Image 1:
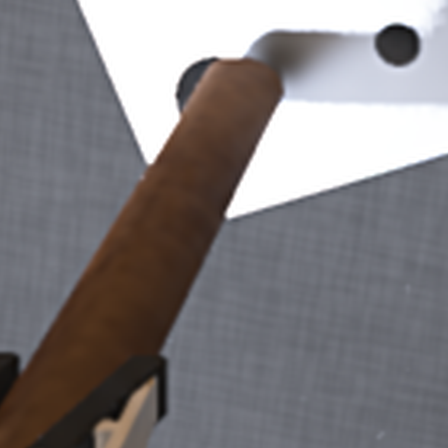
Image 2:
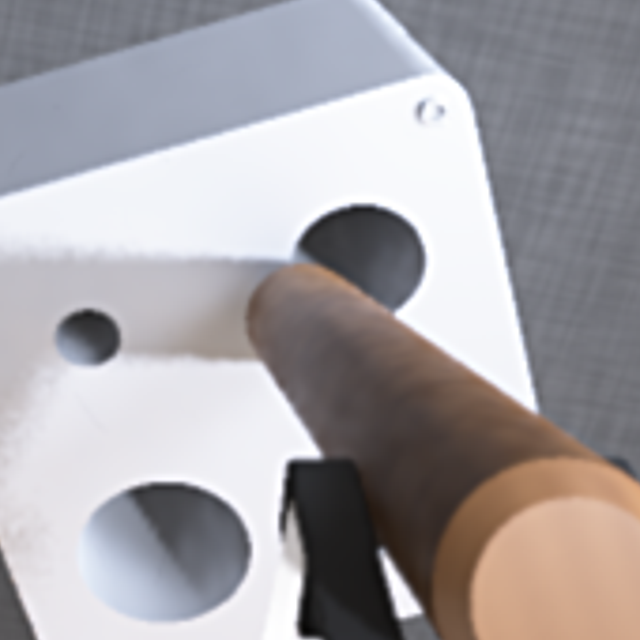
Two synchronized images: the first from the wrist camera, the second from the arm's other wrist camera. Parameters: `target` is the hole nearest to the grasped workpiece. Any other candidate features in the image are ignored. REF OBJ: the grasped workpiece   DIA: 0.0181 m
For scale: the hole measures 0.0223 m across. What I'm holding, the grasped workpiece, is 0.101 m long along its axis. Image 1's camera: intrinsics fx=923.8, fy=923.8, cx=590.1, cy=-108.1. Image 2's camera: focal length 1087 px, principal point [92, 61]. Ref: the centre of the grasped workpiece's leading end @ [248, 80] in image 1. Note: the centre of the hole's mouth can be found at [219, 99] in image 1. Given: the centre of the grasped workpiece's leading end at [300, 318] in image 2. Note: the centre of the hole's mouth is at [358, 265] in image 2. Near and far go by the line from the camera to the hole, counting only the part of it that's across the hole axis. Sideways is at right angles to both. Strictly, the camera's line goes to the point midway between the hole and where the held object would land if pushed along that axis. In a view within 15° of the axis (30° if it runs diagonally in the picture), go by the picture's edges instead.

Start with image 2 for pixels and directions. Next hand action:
Tilt the grasped workpiece's rear end 8° to the left and 19° further from the camera, pivoting on its tip. Shift the grasped workpiece 12 mm to the right and 2 mm nearer to the camera. Then guide it straight in.
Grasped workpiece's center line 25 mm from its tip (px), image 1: [203, 161]
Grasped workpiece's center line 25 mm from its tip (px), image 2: [334, 353]
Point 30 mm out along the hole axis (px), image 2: [408, 371]
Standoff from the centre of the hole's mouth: 5 mm
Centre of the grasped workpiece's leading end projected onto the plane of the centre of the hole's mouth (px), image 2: [294, 302]
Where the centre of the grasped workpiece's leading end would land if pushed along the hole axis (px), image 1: [257, 72]

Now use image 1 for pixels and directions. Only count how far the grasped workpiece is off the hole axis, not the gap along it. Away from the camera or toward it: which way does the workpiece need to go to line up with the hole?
away
